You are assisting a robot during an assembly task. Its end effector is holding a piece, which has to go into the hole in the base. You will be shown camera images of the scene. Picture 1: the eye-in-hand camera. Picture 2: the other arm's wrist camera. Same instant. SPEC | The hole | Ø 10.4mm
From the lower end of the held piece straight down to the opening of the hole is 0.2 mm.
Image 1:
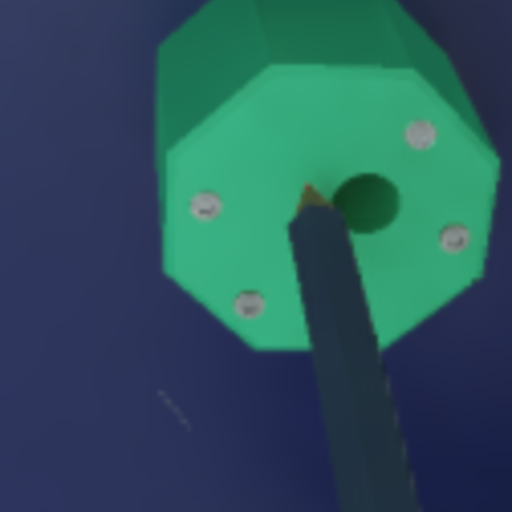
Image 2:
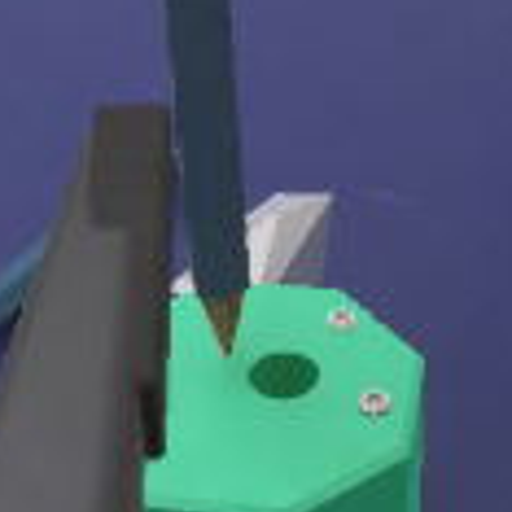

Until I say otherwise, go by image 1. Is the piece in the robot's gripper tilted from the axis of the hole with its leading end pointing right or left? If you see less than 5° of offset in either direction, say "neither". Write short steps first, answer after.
Leading end at [307, 185]
50 mm back along its center line: [351, 375]
If it were straight, that would be at [354, 379]
The difference has a component of 2.0 px left
At about 8.41 px/mm, that's 2.0 / 8.41 = 0.2 mm
Its rear end leans asin(0.2 / 50) = 0° that way
So: neither
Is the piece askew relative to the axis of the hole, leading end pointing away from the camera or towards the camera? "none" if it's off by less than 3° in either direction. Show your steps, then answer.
Leading end at [307, 185]
50 mm back along its center line: [351, 375]
If it were straight, that would be at [354, 379]
The difference has a component of 3.9 px towards the camera
At about 6.79 px/mm, that's 3.9 / 6.79 = 0.6 mm
Its rear end leans asin(0.6 / 50) = 1° that way, so its leading end points away from the camera
So: none
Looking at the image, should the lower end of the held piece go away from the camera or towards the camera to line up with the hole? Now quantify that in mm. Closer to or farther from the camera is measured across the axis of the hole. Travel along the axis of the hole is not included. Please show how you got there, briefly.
Image 1: leading end at [307, 185], hole at [366, 203]
Image 2: leading end at [227, 355], hole at [283, 375]
Let g be the gap along the axis, d the offset away from image 1's camera, and s the offset to the right in image 1
s ≈ -7.5 mm
In image 1 it looks -5.0 mm out along the axis: 0.49 g + 0.87 d + 0.03 s = -5.0
In image 2 it looks 3.3 mm out along the axis: 0.75 g - 0.66 d + 0.07 s = 3.3
Solving: g = 0.2 mm, d = -5.6 mm
So: away, 5.6 mm
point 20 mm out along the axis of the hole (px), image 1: [387, 272]
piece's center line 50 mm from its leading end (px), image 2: [200, 56]
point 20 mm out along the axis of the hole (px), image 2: [277, 265]
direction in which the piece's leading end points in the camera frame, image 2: [0.06, 0.85, 0.53]
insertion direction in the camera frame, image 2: [0.05, 0.84, 0.54]
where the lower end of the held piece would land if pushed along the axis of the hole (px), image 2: [227, 356]
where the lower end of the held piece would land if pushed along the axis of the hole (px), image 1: [307, 185]
